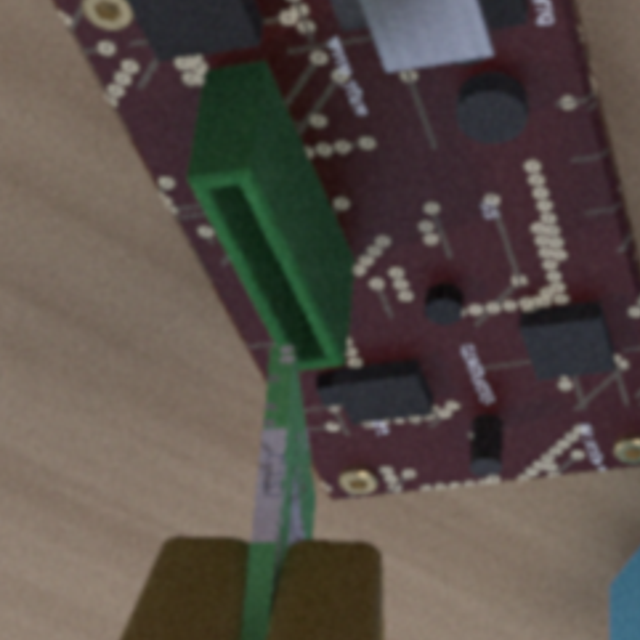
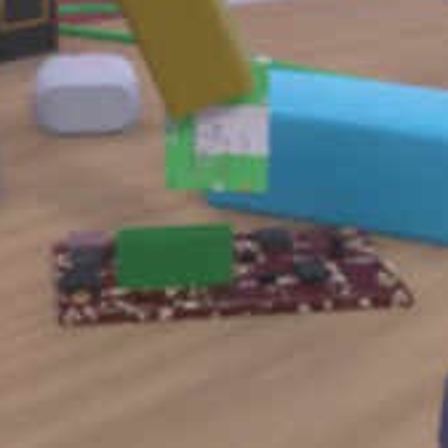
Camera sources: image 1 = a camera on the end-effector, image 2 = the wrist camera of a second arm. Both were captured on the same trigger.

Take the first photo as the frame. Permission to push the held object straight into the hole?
Not yet. Roll the held object 13 degrees counterclockwise, as seen from its back end. Move the held object 0.0038 m left and 0.0091 m toward the camera. Then slide it straight in.
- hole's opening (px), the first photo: (271, 280)
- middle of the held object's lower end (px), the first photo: (295, 425)
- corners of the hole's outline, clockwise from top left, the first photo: (207, 190), (239, 185), (327, 359), (298, 363)
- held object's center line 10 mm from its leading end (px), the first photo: (287, 512)
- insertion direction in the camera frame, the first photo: [0.02, -0.84, 0.54]
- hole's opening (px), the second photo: (174, 229)
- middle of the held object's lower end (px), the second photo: (215, 189)
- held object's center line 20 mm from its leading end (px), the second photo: (216, 108)
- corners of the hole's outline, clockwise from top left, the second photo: (122, 229), (224, 224), (226, 229), (123, 234)
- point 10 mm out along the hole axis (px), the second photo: (174, 189)
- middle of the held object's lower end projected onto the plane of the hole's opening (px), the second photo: (215, 227)
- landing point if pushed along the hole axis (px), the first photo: (303, 345)
